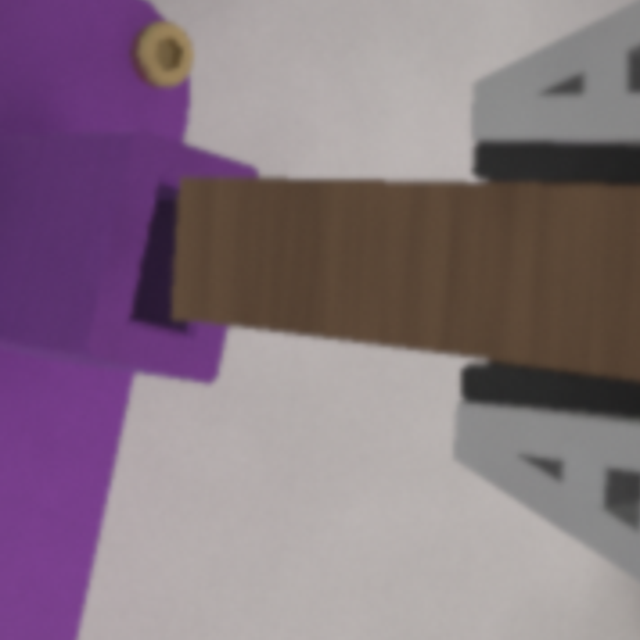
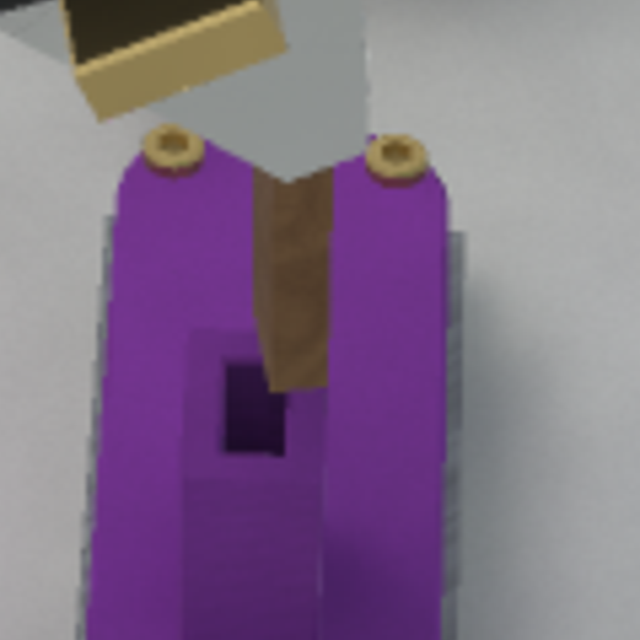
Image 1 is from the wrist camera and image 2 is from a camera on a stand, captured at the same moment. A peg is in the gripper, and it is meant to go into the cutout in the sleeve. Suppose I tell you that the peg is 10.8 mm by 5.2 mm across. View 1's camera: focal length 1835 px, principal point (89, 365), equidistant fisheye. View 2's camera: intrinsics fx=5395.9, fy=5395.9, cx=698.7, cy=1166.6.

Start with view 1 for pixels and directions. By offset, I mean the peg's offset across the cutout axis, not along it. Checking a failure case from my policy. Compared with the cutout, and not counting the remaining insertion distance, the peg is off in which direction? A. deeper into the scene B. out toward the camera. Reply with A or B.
B
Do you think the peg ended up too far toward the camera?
Yes
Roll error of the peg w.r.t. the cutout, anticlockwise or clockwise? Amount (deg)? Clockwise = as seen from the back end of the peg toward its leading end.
anticlockwise, 11°
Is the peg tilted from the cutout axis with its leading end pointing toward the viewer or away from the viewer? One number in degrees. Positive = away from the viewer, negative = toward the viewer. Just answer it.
0
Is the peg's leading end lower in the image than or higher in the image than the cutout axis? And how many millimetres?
higher, 0.9 mm
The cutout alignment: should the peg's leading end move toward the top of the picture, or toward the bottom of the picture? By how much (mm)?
down, 0.9 mm
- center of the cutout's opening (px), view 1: (176, 258)
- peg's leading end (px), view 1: (201, 249)
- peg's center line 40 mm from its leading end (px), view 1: (588, 278)
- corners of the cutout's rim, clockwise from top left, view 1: (162, 182), (218, 199), (190, 334), (132, 319)
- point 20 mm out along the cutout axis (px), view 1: (333, 267)
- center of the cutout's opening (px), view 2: (254, 405)
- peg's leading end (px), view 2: (289, 349)
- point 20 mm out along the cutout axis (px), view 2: (256, 247)
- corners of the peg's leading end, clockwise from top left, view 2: (251, 309), (308, 304), (328, 389), (270, 395)
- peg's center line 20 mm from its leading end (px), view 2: (292, 184)
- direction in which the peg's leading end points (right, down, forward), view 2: [-0.07, 0.59, 0.80]
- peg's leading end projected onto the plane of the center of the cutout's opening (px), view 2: (288, 408)
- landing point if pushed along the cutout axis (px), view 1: (146, 246)
